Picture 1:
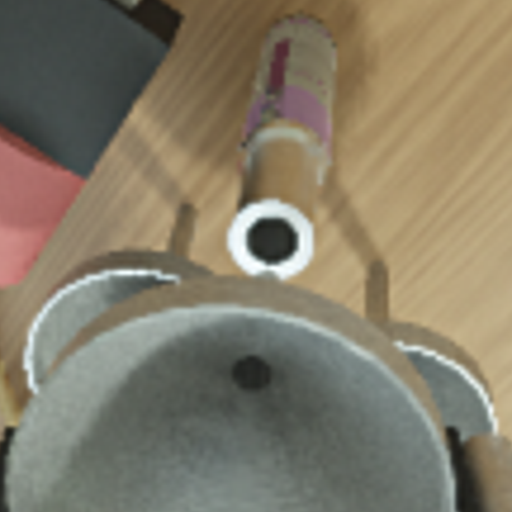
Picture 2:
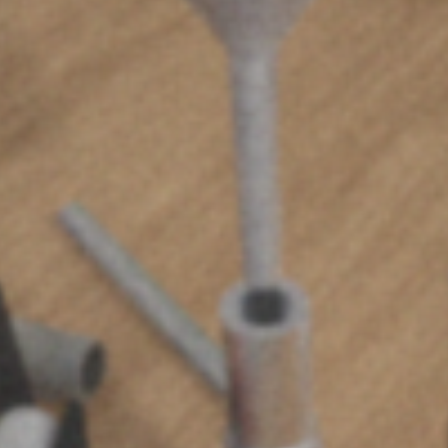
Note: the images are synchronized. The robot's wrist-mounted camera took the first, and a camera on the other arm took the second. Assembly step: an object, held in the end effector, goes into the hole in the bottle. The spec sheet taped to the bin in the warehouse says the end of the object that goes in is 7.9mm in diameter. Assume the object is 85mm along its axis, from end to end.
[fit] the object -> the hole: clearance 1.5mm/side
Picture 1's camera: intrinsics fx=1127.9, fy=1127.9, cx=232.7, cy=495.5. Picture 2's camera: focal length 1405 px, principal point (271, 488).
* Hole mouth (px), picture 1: (271, 241)
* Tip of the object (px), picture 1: (267, 284)
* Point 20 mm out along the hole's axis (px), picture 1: (264, 293)
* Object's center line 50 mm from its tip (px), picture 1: (247, 397)
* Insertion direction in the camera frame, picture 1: [0.09, -0.65, 0.76]
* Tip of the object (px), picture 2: (261, 279)
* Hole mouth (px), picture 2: (264, 306)
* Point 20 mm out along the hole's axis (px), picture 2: (259, 217)
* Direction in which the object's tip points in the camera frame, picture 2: [0.03, 0.78, 0.63]
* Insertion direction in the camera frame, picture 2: [0.04, 0.66, 0.75]
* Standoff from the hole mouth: 9.8 mm
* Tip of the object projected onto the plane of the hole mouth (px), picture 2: (263, 321)
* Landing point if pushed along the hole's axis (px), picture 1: (270, 259)
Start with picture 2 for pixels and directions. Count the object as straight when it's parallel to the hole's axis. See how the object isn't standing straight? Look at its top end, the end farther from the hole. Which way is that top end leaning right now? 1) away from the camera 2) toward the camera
1
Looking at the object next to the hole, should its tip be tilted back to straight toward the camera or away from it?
Its tip should be tilted back away from the camera.
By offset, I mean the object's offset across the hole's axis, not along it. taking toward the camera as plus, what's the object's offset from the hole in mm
+4.1 mm
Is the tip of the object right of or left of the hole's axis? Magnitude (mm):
Left, 0.3 mm
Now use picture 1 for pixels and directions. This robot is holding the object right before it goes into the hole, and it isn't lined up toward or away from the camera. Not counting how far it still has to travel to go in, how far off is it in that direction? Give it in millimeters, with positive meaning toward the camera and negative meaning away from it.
-4.1 mm
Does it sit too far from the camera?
Yes.
